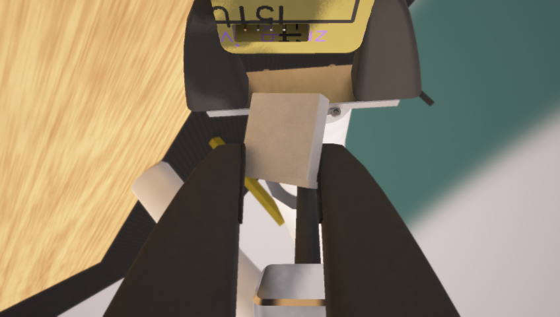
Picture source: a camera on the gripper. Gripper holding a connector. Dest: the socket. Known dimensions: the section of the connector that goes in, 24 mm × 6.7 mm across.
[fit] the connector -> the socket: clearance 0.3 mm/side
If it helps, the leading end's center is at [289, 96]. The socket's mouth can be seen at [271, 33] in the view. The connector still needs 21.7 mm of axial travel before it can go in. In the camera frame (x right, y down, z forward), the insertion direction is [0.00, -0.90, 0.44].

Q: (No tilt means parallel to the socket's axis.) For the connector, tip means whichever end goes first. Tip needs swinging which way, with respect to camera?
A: Away from the camera.
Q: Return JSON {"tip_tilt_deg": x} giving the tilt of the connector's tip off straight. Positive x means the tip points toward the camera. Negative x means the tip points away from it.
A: {"tip_tilt_deg": 23}
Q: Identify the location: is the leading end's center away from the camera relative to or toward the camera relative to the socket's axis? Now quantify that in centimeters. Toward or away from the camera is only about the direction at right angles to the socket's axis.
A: 0.42 cm away
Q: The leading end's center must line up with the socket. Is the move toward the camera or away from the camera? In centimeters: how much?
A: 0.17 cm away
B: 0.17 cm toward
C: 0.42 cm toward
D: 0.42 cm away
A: C
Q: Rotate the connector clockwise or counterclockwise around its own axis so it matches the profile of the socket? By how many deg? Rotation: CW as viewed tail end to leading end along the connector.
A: 30° clockwise
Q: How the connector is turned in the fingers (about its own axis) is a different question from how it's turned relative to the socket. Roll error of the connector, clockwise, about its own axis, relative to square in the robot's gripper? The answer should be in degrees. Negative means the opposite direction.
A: -32
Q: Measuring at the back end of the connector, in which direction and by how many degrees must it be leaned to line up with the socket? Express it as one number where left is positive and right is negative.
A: -10°
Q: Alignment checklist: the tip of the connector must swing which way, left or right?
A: left
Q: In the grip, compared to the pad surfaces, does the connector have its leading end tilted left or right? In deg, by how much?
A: 10° right
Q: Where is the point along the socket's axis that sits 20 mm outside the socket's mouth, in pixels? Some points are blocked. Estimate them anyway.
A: [270, 82]
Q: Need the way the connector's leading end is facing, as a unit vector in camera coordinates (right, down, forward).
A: [0.16, -0.99, 0.04]
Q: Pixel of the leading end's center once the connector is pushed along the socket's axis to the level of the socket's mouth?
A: [288, 43]
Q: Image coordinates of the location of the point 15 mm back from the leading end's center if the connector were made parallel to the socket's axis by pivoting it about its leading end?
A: [290, 139]
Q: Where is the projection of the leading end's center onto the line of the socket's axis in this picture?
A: [270, 87]
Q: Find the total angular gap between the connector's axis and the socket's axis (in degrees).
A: 25
